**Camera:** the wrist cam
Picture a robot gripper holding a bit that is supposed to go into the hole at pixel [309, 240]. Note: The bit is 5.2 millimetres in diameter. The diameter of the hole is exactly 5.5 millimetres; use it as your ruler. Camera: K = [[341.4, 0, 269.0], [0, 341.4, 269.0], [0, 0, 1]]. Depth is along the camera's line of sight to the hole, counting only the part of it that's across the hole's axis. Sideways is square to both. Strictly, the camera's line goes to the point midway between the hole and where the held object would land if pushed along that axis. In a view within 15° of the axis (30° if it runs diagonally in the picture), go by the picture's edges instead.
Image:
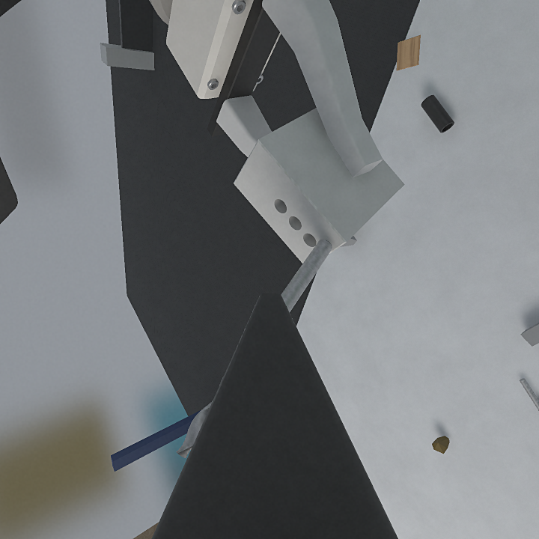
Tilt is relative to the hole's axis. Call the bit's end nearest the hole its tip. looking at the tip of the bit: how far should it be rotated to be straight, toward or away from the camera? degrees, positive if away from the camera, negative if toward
+7°
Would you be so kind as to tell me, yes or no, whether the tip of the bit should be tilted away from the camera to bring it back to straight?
Yes
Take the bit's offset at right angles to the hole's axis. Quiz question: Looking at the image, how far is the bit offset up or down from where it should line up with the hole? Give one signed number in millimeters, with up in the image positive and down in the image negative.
-4.7 mm
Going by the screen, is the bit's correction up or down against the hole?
The correction is up on the screen.
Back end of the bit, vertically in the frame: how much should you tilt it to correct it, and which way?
10°, up
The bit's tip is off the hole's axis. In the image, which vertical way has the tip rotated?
Up
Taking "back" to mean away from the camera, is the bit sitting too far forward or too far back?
too far forward
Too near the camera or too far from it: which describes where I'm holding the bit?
Too near the camera.
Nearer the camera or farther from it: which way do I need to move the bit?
Farther from it.
